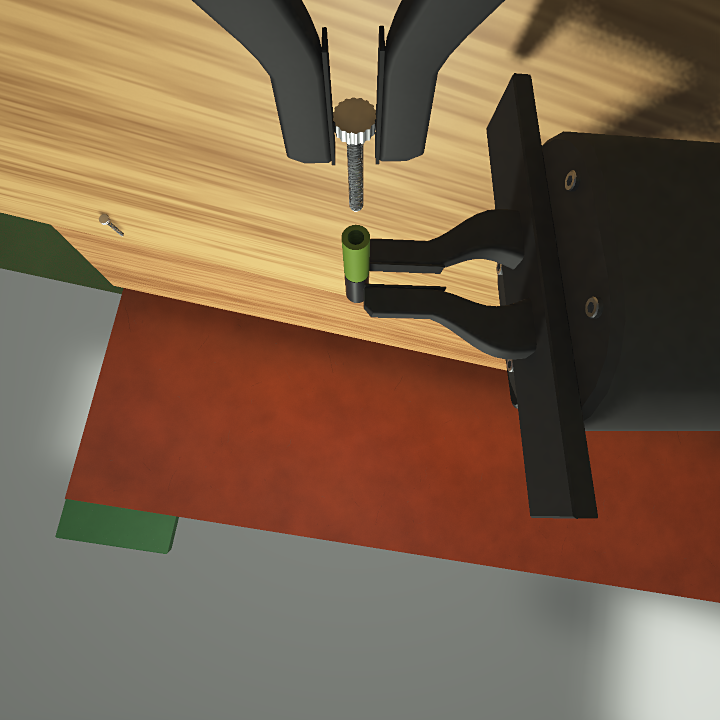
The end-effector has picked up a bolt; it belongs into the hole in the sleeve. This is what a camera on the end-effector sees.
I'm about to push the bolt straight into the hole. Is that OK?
Yes. It's lined up and straight, so slide it straight in.
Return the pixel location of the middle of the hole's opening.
(355, 237)
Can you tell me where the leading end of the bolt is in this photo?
(356, 205)
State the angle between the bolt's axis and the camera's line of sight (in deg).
34°
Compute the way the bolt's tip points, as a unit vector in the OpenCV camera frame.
[0.02, 0.28, 0.96]
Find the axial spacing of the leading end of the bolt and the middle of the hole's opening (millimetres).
11.8 mm
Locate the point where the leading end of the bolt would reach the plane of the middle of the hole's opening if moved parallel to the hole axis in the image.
(357, 236)
